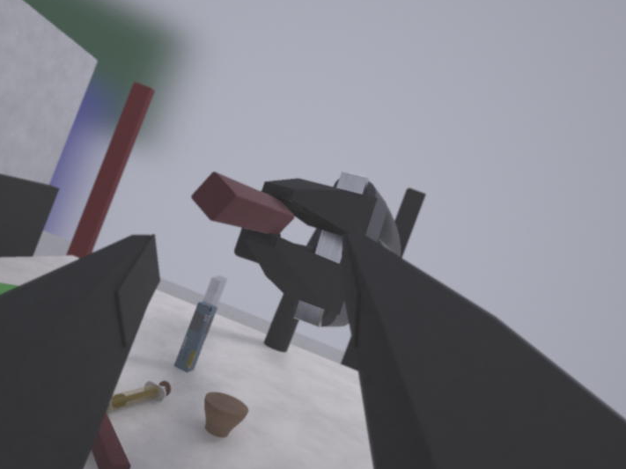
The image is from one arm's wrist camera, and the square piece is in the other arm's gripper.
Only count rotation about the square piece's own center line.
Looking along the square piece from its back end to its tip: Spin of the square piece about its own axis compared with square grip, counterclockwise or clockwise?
Counterclockwise
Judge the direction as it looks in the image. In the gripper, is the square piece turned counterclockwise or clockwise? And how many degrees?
Clockwise, 29 deg
